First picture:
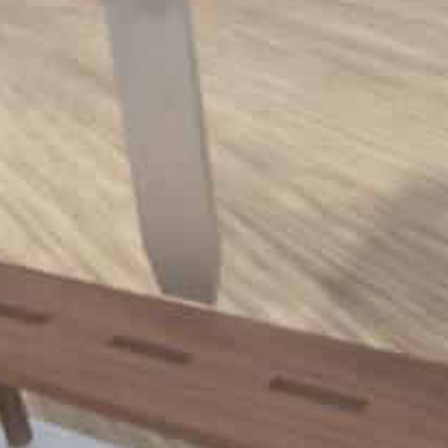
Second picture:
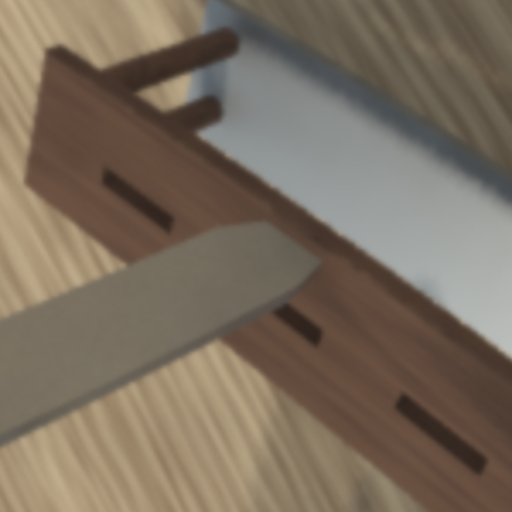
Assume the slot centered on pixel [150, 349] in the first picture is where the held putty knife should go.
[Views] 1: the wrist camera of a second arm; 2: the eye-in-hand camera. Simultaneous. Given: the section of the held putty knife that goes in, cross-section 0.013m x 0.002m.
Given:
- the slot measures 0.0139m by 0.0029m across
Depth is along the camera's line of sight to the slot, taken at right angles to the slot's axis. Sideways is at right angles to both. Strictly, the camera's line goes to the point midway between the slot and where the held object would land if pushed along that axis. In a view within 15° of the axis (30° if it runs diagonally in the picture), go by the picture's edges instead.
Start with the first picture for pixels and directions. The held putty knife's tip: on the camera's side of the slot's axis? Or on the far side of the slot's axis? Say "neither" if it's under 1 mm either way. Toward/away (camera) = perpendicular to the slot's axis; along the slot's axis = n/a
far side

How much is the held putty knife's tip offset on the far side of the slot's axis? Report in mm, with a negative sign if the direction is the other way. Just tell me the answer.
8.4

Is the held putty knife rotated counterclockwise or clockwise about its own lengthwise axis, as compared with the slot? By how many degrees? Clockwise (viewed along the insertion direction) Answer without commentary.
0.0 deg

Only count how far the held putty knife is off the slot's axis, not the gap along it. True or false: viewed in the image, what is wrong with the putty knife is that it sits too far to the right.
True

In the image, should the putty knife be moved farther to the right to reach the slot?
No

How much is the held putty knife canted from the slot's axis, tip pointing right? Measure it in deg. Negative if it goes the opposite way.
-2.3

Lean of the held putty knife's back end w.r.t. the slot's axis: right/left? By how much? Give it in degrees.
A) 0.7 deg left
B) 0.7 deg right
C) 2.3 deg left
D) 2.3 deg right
D

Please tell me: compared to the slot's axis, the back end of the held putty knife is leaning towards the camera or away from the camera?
away

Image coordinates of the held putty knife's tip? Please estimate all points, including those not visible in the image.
(188, 298)

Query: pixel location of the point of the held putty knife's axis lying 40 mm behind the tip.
(151, 43)

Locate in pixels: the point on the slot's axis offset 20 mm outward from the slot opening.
(123, 228)

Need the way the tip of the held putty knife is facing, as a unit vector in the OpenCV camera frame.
[0.13, 0.91, 0.39]

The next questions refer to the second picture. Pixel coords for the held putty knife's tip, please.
(292, 244)

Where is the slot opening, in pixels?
(280, 308)

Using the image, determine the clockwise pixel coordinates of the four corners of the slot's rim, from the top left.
(244, 270), (323, 330), (317, 348), (239, 287)

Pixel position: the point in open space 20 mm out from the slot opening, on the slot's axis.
(175, 368)

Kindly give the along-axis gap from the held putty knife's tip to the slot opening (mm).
1.8 mm

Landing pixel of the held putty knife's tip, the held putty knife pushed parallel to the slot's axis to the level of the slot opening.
(301, 239)

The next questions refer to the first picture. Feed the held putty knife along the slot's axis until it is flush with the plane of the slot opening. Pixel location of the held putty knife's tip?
(190, 309)
